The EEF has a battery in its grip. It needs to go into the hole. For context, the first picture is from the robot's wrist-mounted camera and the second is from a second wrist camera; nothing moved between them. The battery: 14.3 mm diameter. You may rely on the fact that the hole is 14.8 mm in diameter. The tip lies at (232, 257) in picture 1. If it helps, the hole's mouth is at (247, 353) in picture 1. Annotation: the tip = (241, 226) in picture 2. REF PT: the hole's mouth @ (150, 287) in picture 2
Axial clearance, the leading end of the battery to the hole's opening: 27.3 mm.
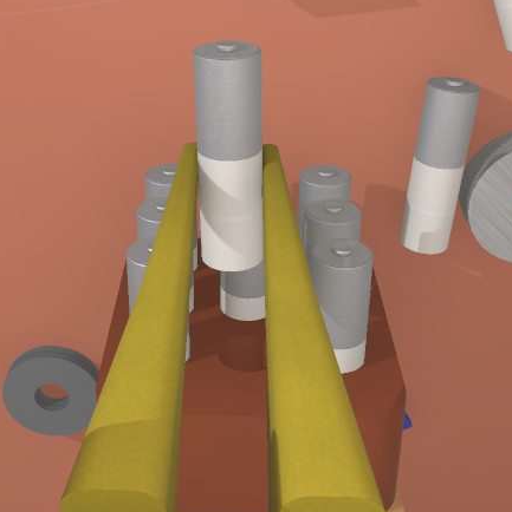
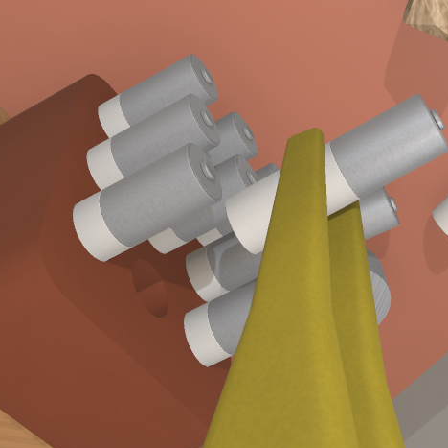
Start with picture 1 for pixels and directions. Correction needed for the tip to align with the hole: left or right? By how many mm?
3.9 mm right
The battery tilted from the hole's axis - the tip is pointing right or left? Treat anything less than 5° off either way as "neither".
neither
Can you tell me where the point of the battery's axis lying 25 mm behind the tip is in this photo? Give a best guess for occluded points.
(229, 159)
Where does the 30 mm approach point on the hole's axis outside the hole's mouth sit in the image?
(249, 247)
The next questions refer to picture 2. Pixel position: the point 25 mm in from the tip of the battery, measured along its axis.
(335, 175)
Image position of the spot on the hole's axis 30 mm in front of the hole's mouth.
(259, 232)
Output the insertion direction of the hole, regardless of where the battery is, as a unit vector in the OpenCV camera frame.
[-0.87, 0.47, 0.14]
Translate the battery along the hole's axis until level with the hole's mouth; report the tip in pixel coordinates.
(141, 277)
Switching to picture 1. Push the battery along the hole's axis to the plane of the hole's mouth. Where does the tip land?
(232, 352)
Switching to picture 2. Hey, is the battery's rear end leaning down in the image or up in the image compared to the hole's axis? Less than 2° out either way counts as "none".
none
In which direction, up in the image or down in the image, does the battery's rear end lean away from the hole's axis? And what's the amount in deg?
1° up
